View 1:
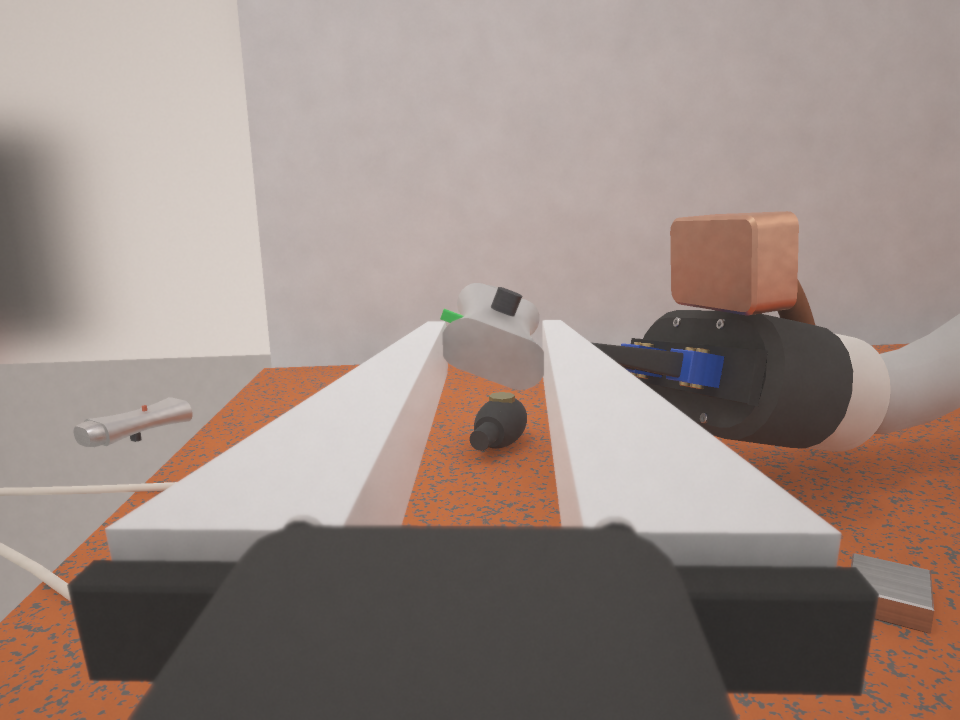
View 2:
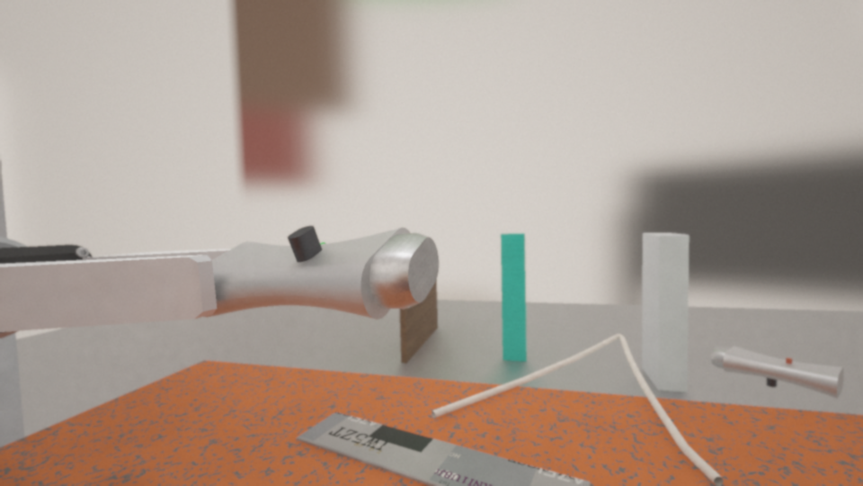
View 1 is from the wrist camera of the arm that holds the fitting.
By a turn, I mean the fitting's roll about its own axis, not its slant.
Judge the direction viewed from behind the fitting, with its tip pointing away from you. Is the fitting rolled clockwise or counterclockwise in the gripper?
Clockwise
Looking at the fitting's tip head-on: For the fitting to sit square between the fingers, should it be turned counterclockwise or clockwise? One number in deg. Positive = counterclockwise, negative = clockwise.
-22
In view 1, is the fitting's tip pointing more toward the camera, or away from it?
Away
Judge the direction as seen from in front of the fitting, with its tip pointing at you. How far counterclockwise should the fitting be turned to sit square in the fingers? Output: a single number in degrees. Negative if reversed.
-22
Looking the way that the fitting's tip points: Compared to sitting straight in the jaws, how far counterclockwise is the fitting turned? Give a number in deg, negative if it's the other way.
-22
